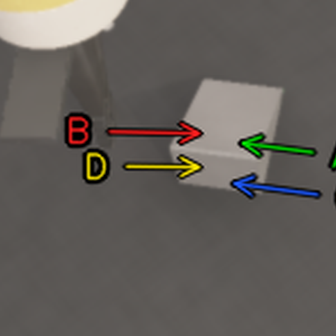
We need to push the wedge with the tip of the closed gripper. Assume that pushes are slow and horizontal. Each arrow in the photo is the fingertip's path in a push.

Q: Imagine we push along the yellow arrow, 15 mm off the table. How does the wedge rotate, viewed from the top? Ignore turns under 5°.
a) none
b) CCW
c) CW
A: b

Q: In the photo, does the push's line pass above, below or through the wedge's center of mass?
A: Below it

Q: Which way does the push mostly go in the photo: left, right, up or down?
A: right

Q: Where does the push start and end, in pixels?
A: From (126, 166) to (198, 167)
